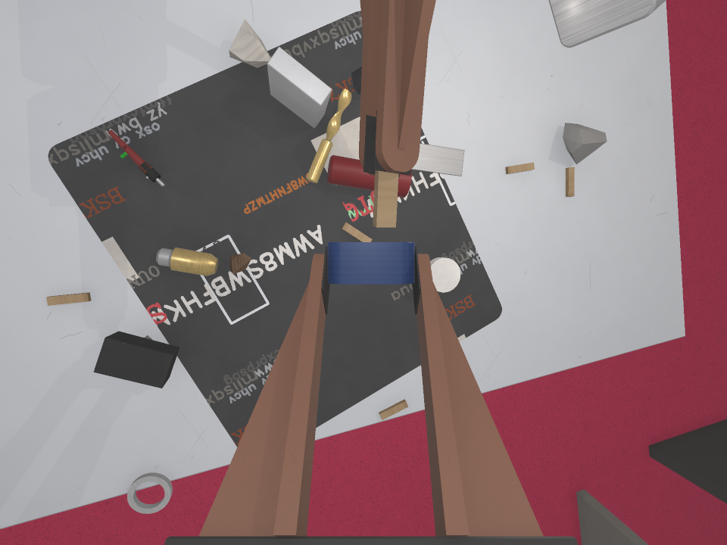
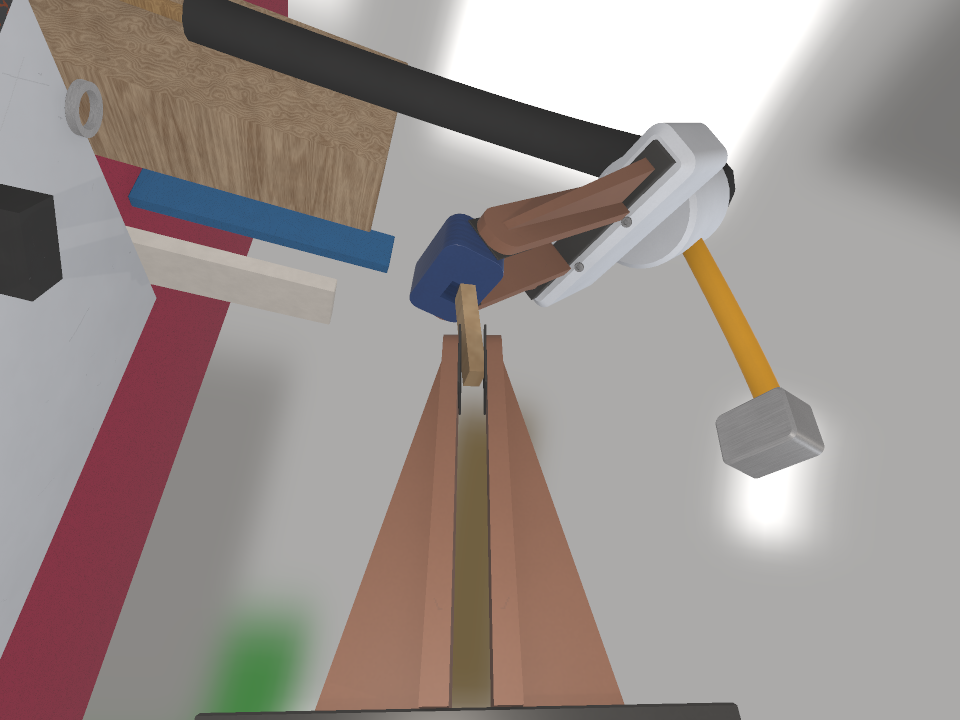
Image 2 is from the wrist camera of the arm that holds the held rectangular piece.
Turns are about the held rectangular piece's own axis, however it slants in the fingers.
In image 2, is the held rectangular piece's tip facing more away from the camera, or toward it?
Away
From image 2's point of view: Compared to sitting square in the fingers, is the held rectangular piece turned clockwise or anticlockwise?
Clockwise
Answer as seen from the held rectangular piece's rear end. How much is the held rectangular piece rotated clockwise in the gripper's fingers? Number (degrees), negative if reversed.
14
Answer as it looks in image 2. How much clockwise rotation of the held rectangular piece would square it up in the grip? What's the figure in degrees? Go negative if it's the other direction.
-14
